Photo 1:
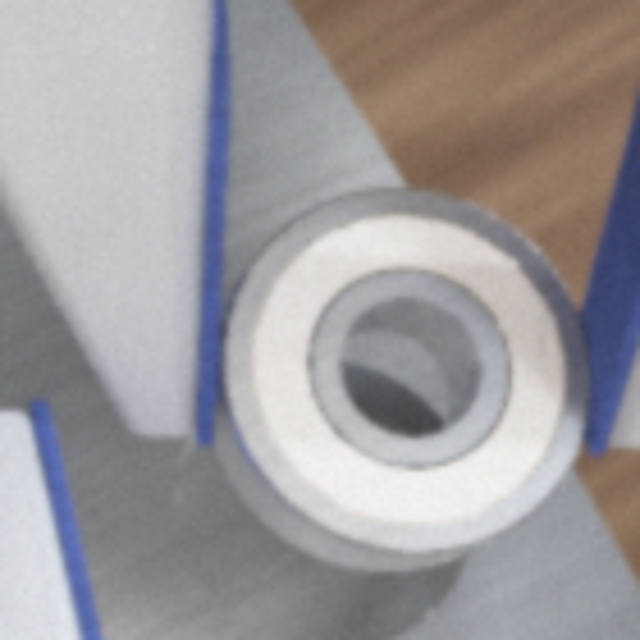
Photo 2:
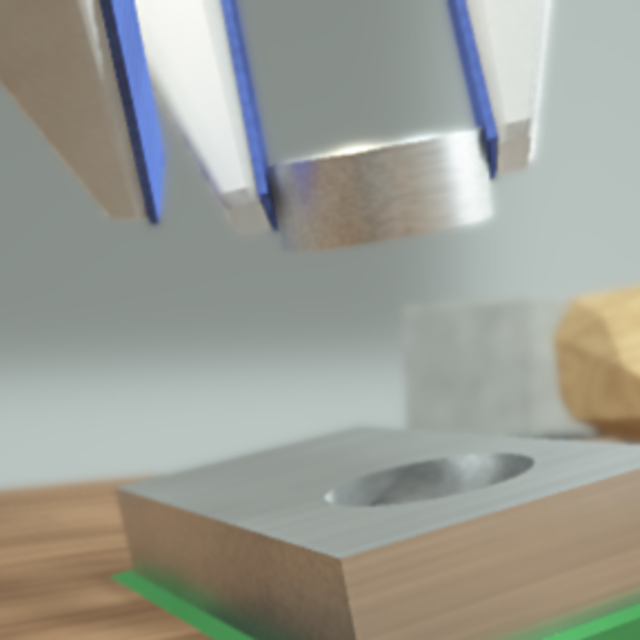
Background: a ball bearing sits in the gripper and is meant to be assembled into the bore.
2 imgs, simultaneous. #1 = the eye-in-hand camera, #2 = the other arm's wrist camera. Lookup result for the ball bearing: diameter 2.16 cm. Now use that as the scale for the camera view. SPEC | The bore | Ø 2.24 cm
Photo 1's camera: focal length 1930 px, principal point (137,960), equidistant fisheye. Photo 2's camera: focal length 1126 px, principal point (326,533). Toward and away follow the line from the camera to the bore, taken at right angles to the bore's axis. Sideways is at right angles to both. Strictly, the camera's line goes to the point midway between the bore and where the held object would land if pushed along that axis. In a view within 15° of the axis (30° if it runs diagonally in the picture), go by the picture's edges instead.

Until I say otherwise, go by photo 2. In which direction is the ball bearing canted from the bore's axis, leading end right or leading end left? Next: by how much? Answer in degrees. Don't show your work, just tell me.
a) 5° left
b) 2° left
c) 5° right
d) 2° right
b
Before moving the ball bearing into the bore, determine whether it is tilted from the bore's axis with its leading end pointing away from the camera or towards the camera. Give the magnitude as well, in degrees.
Away, 6°
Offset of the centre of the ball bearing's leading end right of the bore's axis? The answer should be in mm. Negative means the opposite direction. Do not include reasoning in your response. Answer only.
0
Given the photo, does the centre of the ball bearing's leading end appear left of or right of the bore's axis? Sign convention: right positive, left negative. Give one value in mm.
0
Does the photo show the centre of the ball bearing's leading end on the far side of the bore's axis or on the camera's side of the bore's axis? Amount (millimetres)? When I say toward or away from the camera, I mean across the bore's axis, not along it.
0 mm
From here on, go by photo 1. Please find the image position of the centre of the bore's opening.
(326,502)
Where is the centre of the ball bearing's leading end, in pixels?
(382,396)
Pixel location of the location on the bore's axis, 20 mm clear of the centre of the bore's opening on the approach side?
(368,427)
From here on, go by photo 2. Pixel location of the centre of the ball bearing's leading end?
(386,232)
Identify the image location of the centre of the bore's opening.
(429,478)
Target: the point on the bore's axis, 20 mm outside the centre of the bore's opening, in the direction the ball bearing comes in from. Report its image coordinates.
(396,289)
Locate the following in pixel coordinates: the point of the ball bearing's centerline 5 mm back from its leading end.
(379,181)
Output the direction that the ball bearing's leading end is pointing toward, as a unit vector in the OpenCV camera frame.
[0.16, 0.94, 0.31]
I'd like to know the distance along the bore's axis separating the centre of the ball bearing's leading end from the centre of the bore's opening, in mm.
26 mm
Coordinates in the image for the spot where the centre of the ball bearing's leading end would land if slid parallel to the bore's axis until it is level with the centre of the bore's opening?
(429,477)
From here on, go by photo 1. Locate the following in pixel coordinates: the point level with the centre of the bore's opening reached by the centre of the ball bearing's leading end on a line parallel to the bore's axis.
(326,498)
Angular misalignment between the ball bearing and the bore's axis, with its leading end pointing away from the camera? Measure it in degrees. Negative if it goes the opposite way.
4
